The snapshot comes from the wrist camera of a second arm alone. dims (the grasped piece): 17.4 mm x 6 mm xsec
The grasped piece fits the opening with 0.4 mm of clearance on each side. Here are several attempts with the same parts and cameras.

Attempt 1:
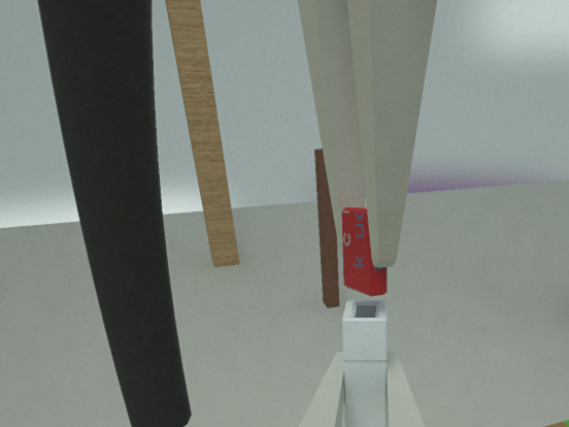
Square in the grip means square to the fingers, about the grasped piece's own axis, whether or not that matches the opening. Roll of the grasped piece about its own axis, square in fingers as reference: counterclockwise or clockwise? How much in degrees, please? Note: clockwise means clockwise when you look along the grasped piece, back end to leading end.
0°
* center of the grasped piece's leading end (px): (364, 291)
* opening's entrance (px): (365, 309)
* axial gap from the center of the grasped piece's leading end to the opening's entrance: 6.7 mm

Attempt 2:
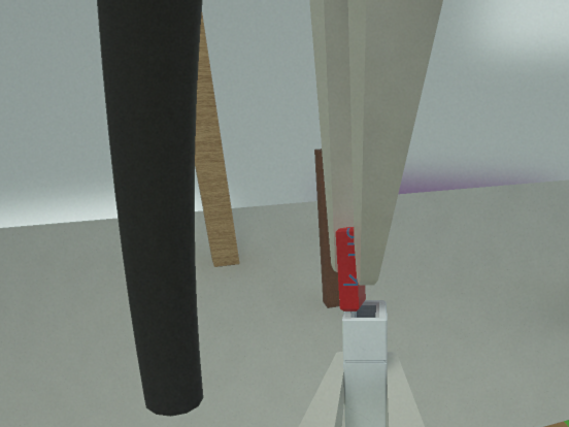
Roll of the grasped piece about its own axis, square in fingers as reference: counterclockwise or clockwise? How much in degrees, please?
31° clockwise
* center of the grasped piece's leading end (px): (353, 306)
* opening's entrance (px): (365, 309)
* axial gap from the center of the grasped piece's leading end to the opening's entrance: 0.7 mm

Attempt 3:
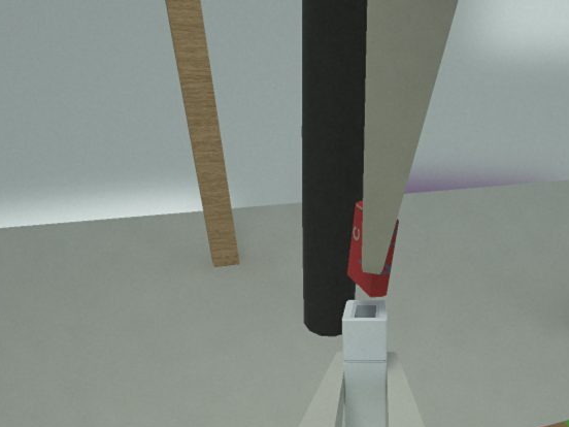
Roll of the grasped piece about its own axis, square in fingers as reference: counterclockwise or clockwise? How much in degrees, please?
27° counterclockwise
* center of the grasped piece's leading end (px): (365, 287)
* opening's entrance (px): (365, 309)
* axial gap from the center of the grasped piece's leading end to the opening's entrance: 7.3 mm

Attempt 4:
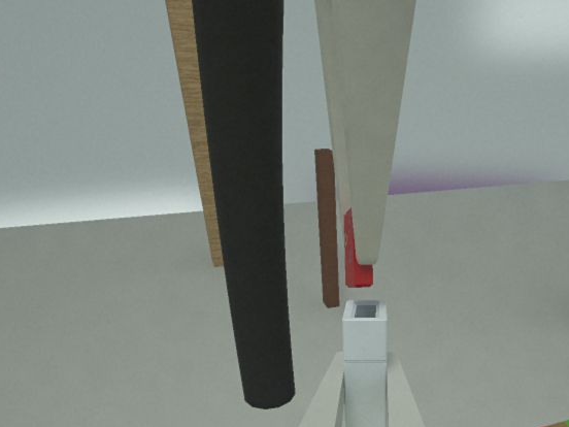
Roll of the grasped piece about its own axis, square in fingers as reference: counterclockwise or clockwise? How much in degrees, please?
0°
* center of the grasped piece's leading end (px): (358, 287)
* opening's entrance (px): (365, 309)
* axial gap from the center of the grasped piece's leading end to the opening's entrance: 6.8 mm

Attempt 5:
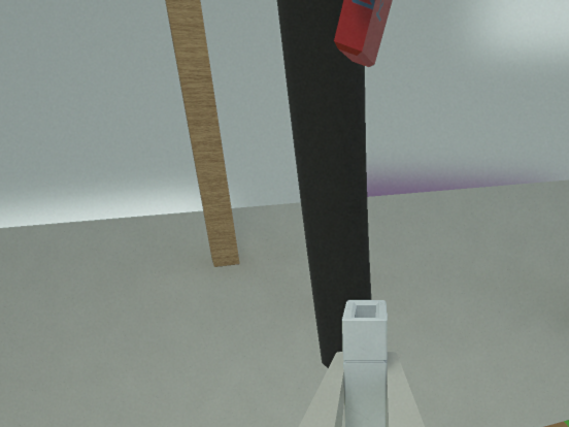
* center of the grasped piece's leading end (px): (354, 58)
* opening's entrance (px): (365, 309)
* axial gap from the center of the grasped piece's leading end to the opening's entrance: 64.8 mm

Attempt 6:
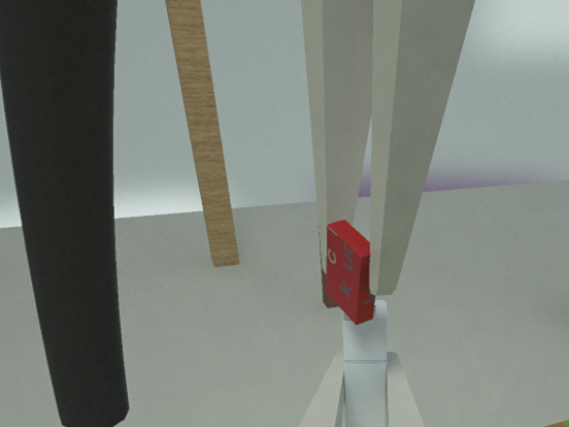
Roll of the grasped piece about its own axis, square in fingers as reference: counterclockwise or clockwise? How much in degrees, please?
1° clockwise
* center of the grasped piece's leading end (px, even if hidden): (348, 307)
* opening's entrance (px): (365, 309)
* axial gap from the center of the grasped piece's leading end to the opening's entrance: 3.6 mm
